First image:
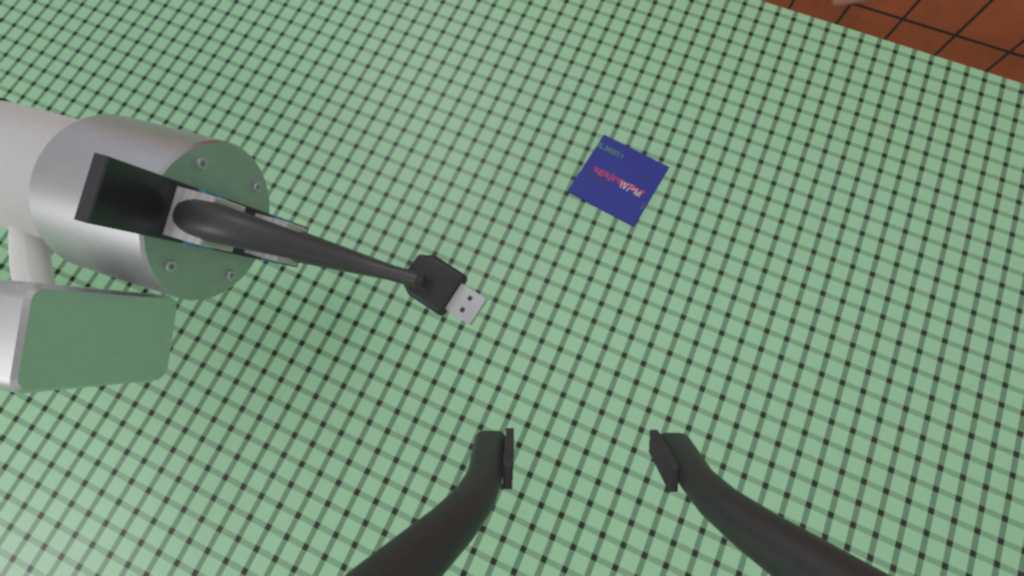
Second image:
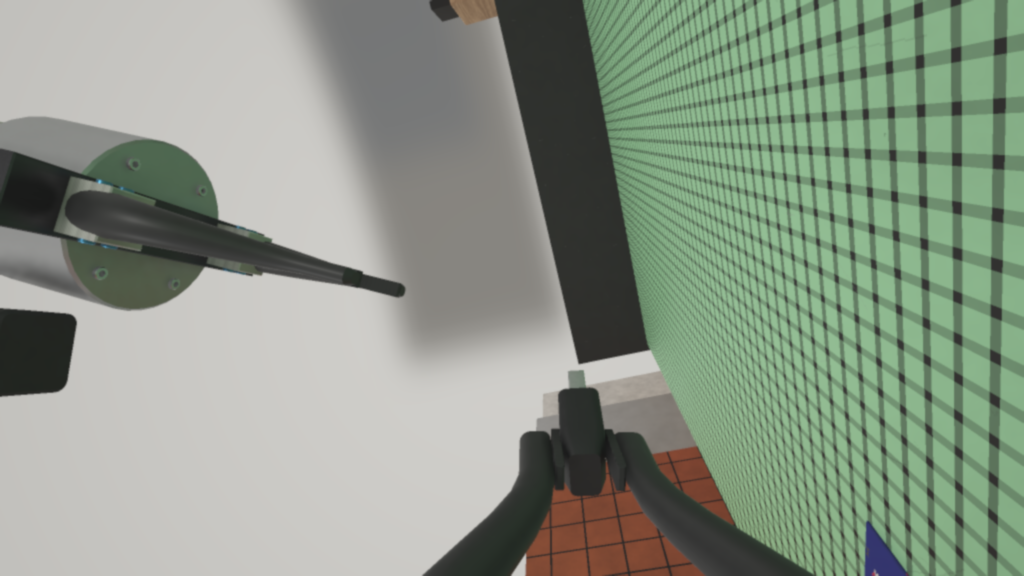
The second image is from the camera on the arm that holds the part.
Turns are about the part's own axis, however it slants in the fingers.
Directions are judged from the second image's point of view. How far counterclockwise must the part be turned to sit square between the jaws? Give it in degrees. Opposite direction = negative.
-5.6
